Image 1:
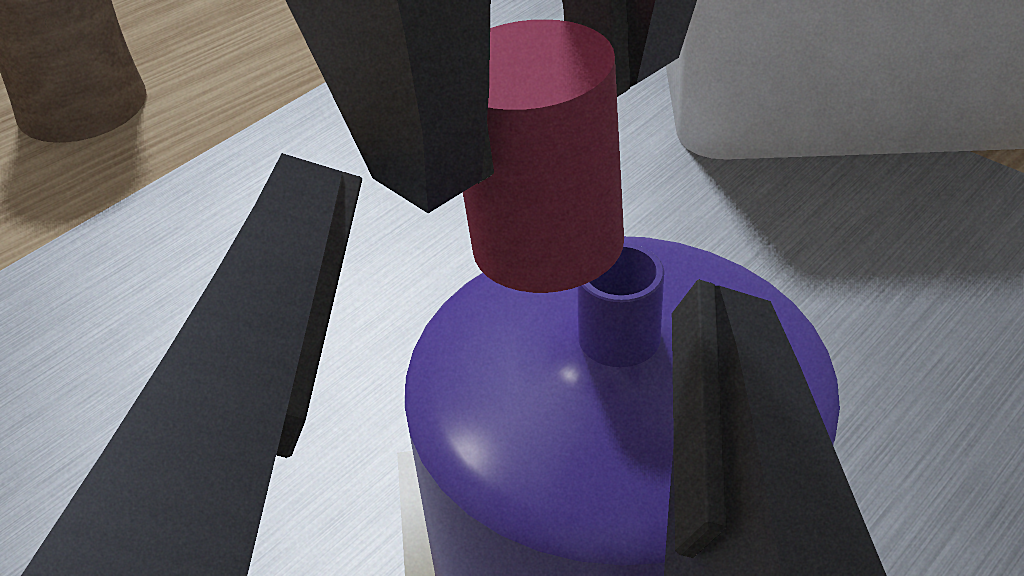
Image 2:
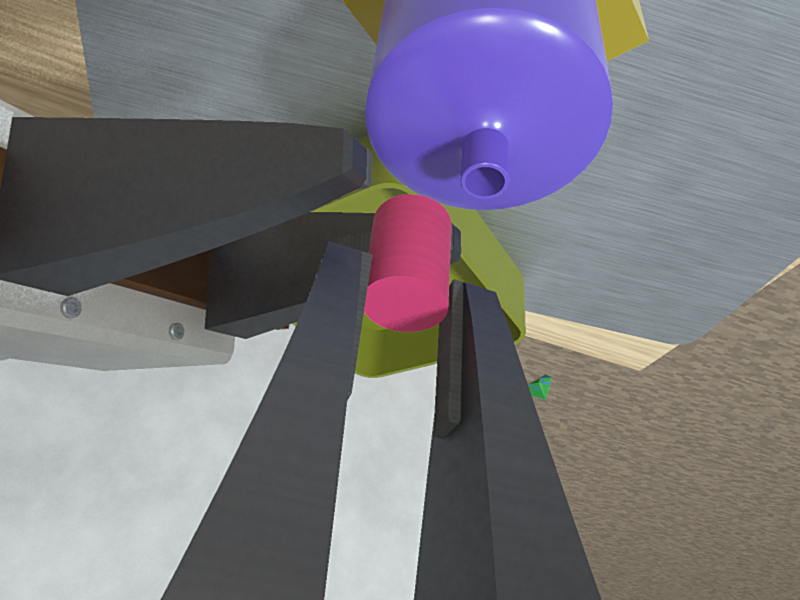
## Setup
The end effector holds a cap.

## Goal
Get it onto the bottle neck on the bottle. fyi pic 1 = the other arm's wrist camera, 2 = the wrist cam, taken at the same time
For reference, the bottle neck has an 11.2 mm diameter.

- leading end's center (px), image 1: (548, 243)
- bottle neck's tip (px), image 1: (620, 270)
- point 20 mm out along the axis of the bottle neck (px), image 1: (623, 145)
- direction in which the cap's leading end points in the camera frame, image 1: [0.11, 0.74, 0.66]
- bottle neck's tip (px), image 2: (484, 181)
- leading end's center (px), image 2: (412, 223)
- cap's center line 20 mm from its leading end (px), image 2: (405, 293)
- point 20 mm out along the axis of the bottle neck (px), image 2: (483, 246)
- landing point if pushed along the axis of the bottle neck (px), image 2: (417, 171)
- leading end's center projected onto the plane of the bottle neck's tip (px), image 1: (552, 345)

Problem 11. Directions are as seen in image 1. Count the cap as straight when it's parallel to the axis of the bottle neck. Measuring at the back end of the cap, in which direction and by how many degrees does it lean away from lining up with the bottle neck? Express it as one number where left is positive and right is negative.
+3°

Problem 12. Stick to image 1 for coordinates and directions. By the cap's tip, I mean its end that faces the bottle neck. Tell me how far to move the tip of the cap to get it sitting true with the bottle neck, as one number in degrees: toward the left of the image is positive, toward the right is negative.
3°

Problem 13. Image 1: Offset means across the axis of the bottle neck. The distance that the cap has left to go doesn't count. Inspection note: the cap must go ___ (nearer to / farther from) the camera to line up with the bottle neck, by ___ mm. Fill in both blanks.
Farther from, 13 mm

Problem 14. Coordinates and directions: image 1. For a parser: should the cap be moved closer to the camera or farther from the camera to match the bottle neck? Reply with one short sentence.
It should be moved farther from the camera.

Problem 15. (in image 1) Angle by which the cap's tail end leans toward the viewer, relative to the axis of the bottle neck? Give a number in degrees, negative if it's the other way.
-2

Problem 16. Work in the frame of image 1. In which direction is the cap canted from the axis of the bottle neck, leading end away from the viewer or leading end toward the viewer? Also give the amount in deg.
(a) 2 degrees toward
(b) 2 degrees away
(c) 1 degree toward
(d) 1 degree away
a

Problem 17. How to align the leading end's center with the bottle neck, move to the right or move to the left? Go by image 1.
right

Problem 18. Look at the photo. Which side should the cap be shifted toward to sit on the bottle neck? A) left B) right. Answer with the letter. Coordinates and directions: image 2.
B

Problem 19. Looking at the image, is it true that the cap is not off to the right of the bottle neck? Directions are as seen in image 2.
Yes
